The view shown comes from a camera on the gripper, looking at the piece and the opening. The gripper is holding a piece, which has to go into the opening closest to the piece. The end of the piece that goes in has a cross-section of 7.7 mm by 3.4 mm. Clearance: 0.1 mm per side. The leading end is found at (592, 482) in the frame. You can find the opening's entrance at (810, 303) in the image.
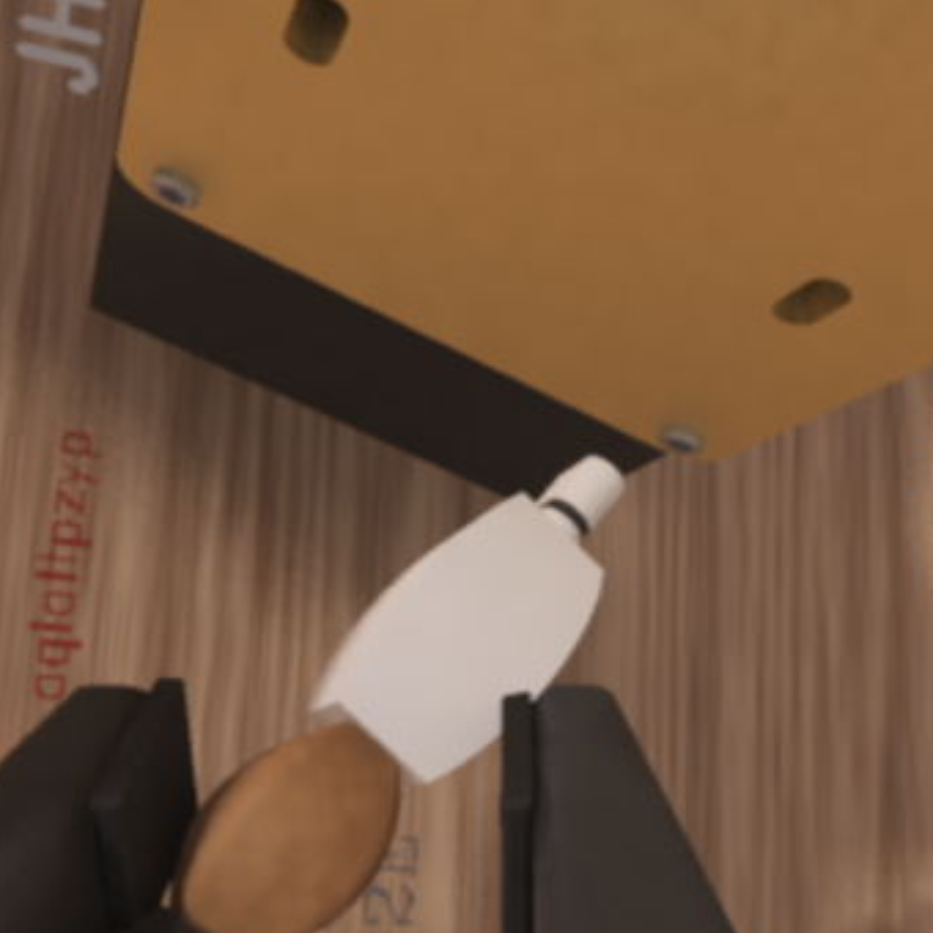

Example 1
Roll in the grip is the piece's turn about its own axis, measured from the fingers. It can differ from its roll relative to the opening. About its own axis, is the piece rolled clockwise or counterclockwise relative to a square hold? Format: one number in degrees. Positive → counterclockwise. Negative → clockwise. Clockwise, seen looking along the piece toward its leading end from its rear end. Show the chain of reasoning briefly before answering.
Across its leading end, its midline runs from (575, 464) to (609, 498)
Square in the fingers, that would run from (572, 469) to (612, 494)
So it's rolled about 26° clockwise
Answer: -26

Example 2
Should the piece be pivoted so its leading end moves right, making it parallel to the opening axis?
No

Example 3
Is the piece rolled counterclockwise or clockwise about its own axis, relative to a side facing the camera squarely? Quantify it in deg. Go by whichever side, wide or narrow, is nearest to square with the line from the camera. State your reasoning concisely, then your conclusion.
Across its leading end, its midline runs from (575, 464) to (609, 498)
Square to the camera, that would run from (574, 466) to (610, 497)
So it's rolled about 8° clockwise
Answer: Clockwise, 8 deg

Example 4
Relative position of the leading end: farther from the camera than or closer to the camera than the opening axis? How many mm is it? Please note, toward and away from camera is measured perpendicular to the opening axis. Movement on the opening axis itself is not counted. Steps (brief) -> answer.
Leading end at (592, 482), opening at (810, 303)
Gap along the axis ≈ 20.3 mm
Pushed straight in, it lands at (671, 241)
Its miss has a component of 23.0 px closer to the camera
Scale that way ≈ 7.28 px/mm
Offset = 23.0 / 7.28 = 3.2 mm
Answer: Closer, 3.2 mm

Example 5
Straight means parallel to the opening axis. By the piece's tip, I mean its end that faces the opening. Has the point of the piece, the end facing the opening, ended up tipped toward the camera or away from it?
Away from it
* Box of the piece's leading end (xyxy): [561, 455, 625, 506]
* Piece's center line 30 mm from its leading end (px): (307, 811)
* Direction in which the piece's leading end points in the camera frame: [0.61, -0.70, 0.38]
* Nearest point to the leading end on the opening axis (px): (742, 543)
